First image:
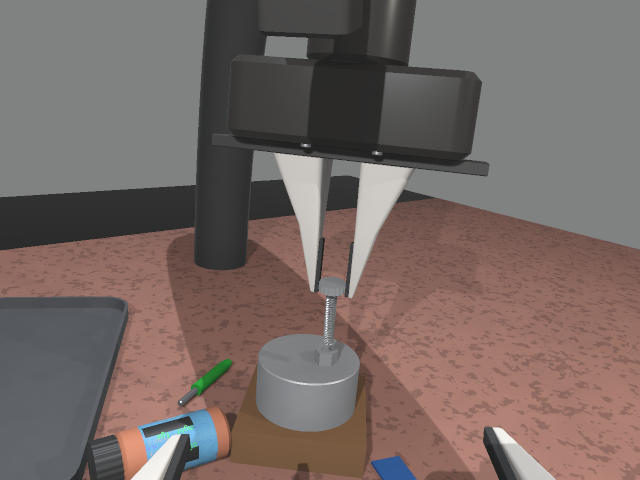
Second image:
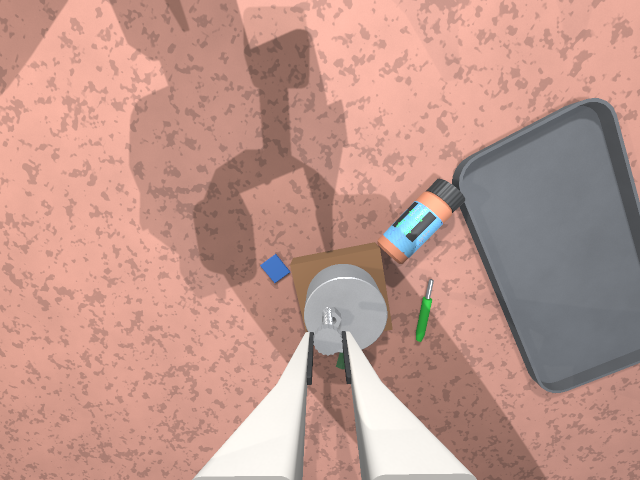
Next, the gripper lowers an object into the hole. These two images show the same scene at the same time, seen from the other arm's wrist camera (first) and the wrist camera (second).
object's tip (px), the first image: (328, 342)
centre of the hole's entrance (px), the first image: (326, 349)
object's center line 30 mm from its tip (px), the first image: (331, 293)
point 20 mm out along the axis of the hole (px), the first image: (329, 317)
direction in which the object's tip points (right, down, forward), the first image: [-0.06, 0.93, 0.37]
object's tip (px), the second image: (327, 311)
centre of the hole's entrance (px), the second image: (331, 320)
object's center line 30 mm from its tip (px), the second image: (327, 335)
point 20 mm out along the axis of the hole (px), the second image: (332, 338)
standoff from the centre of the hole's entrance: 11.2 mm
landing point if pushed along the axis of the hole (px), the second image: (327, 303)
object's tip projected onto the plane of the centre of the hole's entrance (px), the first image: (326, 360)
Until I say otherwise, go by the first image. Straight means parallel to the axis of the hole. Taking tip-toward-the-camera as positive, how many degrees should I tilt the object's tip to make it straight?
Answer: 6 degrees
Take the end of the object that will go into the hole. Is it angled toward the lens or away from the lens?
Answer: Away from the lens
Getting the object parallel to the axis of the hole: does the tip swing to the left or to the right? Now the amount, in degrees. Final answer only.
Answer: left, 1°
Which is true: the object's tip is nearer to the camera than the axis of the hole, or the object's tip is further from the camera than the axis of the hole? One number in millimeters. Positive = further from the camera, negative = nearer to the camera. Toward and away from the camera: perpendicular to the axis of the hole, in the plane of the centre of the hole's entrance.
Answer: -13.1
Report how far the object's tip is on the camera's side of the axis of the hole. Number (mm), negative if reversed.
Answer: 13.1
